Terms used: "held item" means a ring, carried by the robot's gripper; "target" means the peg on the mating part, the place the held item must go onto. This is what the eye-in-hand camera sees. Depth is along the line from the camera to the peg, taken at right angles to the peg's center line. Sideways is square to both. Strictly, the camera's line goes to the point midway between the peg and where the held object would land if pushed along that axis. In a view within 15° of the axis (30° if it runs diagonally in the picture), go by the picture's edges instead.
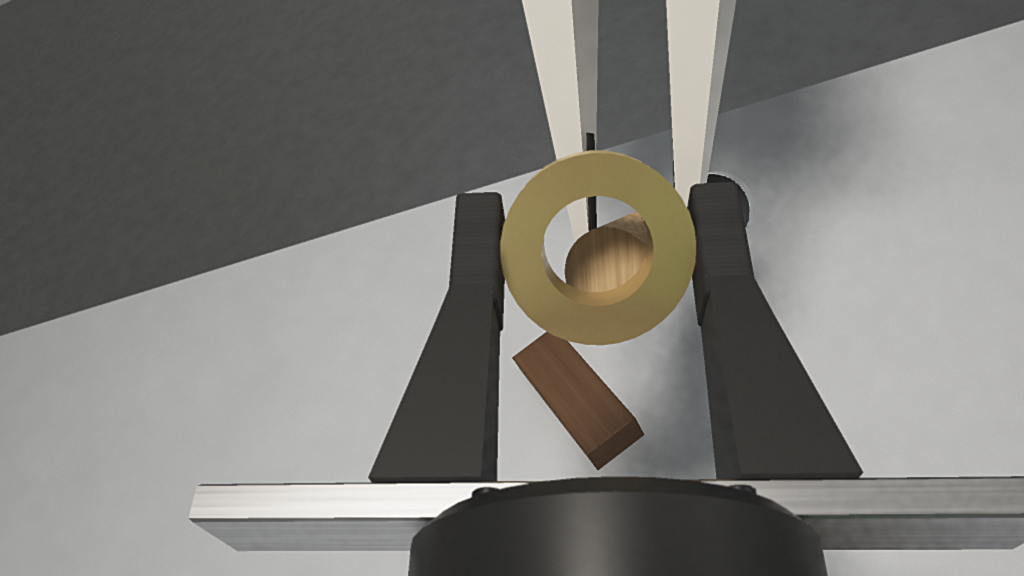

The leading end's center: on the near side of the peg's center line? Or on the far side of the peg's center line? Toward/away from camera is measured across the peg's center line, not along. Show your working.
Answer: Leading end at [595, 241], peg at [608, 274]
Gap along the axis ≈ 7.6 mm
Pushed straight on, it lands at [607, 236]
Its miss has a component of 16.6 px to the near side
Scale that way ≈ 4.39 px/mm
Offset = 16.6 / 4.39 = 3.8 mm
Final answer: Near side

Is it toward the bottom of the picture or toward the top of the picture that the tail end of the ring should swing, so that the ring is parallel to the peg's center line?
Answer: Up

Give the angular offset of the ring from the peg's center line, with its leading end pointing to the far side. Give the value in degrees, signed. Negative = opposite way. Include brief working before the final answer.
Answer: Leading end at [595, 241]
10 mm back along its center line: [597, 250]
If it were straight, that would be at [578, 249]
The difference has a component of 14.7 px to the near side
At about 4.84 px/mm, that's 14.7 / 4.84 = 3.0 mm
Its tail end leans asin(3.0 / 10) = 17° that way, so its leading end points to the far side
Final answer: 17
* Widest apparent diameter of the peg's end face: 95 px
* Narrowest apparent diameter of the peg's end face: 88 px
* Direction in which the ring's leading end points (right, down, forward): [0.07, -0.23, 0.97]
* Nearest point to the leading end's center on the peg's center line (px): [597, 281]
